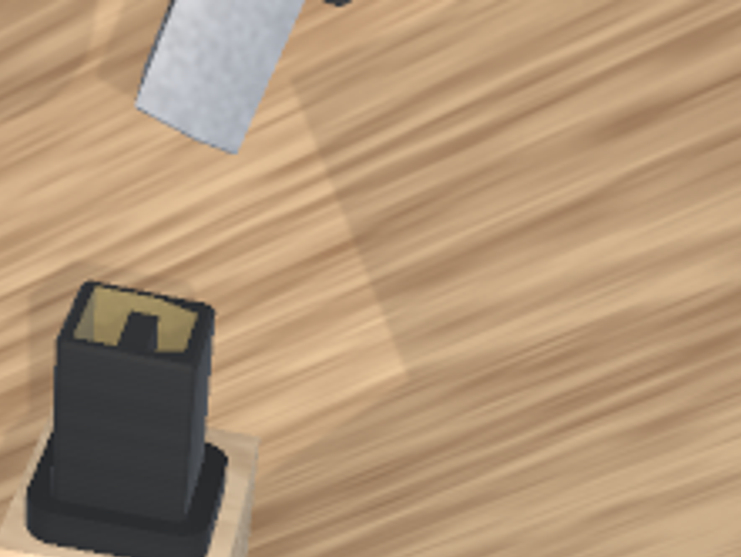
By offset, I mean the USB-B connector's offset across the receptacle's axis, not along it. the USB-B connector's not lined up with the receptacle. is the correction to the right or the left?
to the left
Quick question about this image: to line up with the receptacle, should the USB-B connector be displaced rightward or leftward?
It should be displaced leftward.
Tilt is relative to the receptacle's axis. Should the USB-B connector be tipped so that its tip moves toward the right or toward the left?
Its tip should move toward the right.
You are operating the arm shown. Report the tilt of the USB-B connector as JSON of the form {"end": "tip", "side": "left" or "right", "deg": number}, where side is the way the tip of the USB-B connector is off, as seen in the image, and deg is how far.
{"end": "tip", "side": "left", "deg": 19}
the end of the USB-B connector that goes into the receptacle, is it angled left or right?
left
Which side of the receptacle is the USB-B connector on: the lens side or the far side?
the lens side
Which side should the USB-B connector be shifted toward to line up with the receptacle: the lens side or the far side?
the far side
